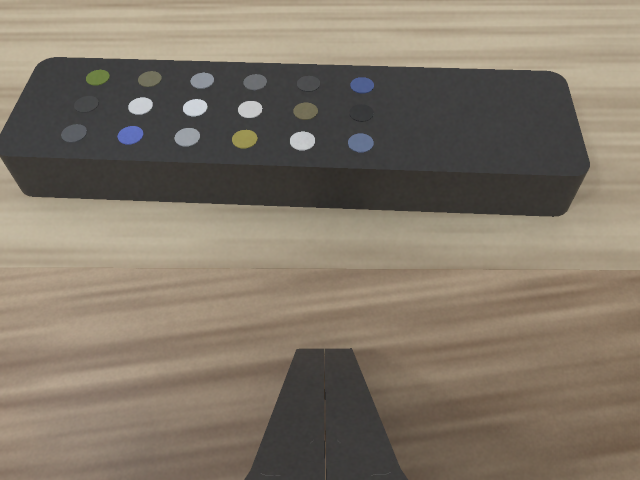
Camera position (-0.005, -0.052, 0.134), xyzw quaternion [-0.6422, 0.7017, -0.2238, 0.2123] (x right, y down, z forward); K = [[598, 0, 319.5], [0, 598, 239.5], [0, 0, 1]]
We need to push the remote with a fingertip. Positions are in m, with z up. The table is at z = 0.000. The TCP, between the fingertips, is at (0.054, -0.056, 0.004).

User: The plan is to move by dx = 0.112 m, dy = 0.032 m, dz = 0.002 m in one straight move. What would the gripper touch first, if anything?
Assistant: The remote

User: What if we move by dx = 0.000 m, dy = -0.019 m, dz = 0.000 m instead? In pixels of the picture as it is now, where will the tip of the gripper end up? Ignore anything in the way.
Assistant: (406, 355)

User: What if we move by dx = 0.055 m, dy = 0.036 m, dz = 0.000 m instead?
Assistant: (182, 194)

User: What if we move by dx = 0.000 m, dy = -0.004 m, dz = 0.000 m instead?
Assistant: (342, 361)
